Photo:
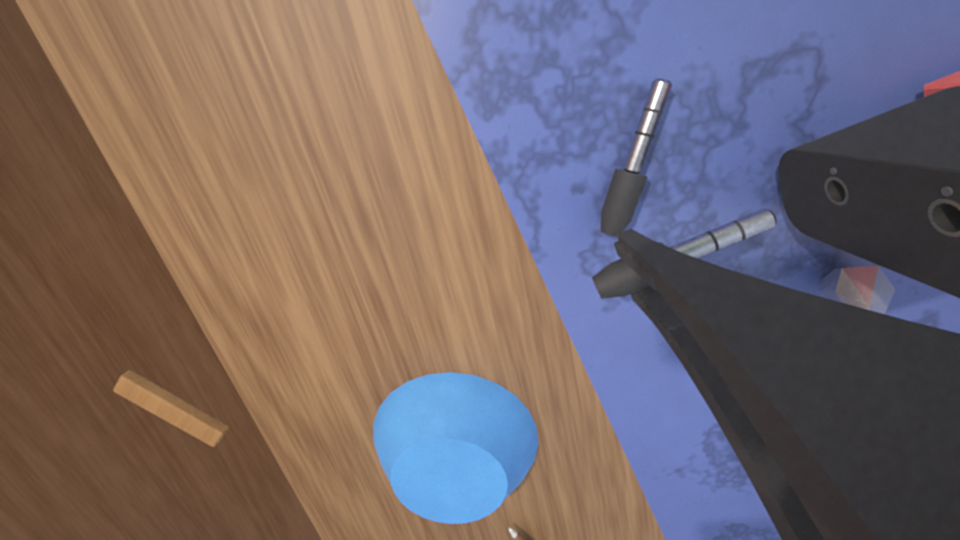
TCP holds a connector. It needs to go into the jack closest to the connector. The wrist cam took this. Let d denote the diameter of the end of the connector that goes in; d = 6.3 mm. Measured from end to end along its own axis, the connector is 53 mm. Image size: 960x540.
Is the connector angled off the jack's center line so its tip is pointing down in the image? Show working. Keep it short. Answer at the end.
Tip at (771, 216)
50 mm back along its center line: (605, 284)
If it were straight, that would be at (602, 278)
The difference has a component of 7.0 px down in the image
At about 3.21 px/mm, that's 7.0 / 3.21 = 2.2 mm
Its rear end leans asin(2.2 / 50) = 3° that way, so its tip points up in the image
So: no
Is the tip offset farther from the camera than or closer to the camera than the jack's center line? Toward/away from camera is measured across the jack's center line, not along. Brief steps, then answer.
Tip at (771, 216), jack at (836, 191)
Gap along the axis ≈ 19.1 mm
Pushed straight in, it lands at (844, 190)
Its miss has a component of 7.2 px closer to the camera
Scale that way ≈ 2.49 px/mm
Offset = 7.2 / 2.49 = 2.9 mm
So: closer
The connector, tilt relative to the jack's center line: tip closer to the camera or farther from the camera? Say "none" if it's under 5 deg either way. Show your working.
If it were straight, the connector would be seen about 65° from end-on
It's seen about 66° from end-on
Its rear end leans 66 - 65 = 1° farther from the camera, so its tip points closer to the camera
So: none
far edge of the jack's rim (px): (828, 193)
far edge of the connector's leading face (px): (767, 218)
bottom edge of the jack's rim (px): (841, 201)
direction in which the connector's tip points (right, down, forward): [0.89, -0.40, -0.21]
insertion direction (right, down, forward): [0.91, -0.35, -0.20]
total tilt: 3 deg
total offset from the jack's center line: 3.0 mm
